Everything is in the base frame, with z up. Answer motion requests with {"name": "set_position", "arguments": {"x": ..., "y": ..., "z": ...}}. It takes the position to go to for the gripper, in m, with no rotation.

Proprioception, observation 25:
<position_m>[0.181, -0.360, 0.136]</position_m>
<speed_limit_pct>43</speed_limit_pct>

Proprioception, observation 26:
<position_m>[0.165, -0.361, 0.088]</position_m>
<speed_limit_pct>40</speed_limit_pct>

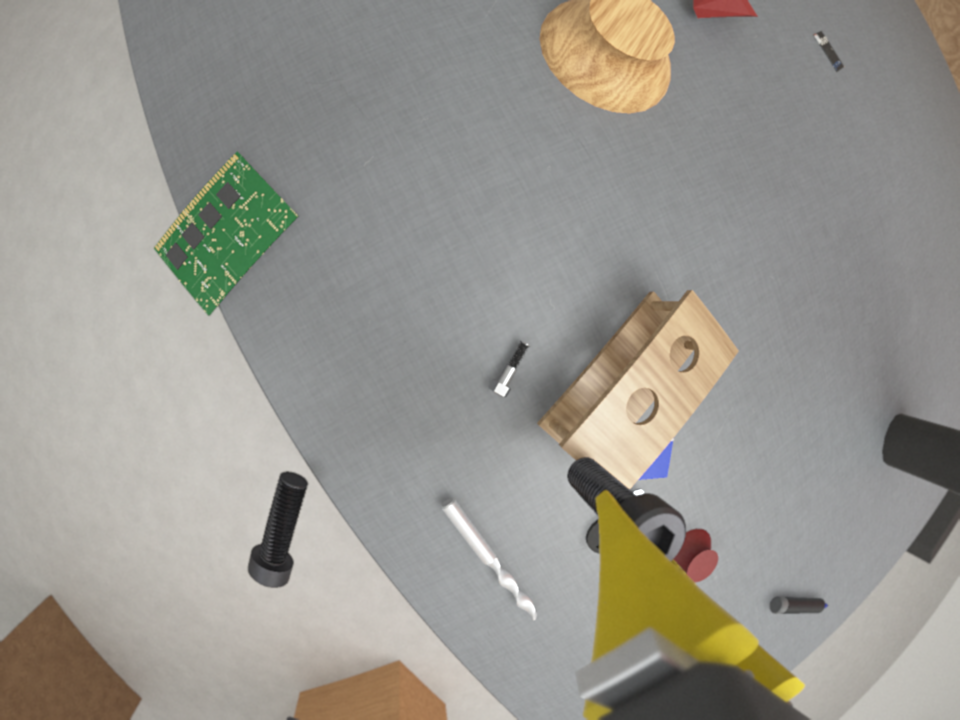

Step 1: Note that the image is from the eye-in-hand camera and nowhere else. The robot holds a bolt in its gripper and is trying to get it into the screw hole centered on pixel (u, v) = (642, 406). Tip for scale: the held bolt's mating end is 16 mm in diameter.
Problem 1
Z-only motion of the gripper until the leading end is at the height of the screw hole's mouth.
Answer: {"name": "set_position", "arguments": {"x": 0.165, "y": -0.361, "z": 0.086}}

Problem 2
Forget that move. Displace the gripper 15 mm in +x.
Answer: {"name": "set_position", "arguments": {"x": 0.180, "y": -0.361, "z": 0.088}}
